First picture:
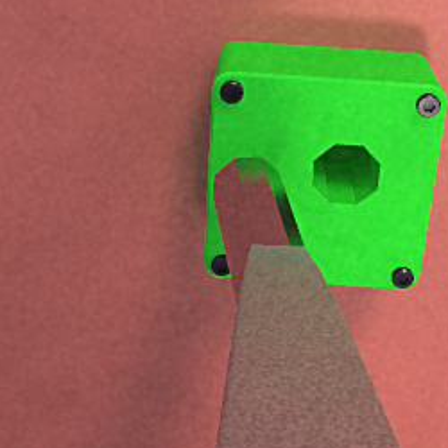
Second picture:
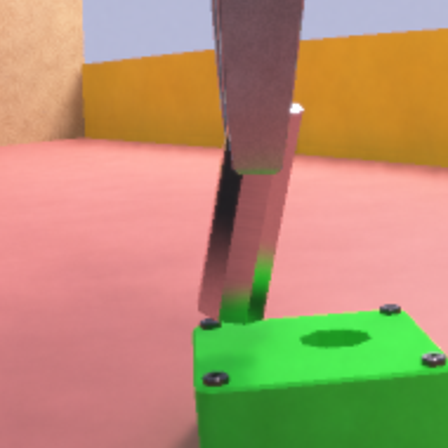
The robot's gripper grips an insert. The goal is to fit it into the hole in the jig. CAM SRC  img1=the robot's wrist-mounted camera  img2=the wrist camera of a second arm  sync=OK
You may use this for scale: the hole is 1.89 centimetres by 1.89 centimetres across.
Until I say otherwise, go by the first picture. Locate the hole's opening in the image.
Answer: (345, 175)
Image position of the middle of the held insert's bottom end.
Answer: (245, 184)
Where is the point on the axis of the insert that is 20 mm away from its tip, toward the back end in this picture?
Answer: (259, 232)
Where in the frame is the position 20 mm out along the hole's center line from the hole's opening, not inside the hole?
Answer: (352, 210)
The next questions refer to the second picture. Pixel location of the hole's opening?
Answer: (335, 338)
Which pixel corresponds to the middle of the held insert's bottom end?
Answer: (230, 310)
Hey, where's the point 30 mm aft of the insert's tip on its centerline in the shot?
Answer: (248, 205)
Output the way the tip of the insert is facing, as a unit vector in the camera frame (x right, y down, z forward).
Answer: [-0.22, 0.93, 0.28]
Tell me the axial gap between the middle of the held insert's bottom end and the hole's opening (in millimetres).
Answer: 10.0 mm
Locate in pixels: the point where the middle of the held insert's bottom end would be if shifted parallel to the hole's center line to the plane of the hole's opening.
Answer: (232, 345)
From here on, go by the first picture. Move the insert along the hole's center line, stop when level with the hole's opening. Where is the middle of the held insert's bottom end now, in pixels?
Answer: (246, 167)
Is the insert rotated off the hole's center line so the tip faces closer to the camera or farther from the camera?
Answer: closer
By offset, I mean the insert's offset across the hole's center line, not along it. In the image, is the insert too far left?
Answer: Yes
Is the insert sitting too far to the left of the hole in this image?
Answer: Yes
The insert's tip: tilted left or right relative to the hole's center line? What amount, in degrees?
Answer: left, 11°
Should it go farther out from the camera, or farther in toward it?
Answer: Farther out from the camera, 4.1 mm.
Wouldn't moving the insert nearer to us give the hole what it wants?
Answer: No
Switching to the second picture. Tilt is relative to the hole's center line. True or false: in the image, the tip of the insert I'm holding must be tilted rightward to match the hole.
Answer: True
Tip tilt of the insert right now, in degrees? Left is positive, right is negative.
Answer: +13°
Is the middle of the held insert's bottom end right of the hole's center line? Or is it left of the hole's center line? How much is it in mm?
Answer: left, 28.4 mm
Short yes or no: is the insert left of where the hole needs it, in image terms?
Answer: Yes
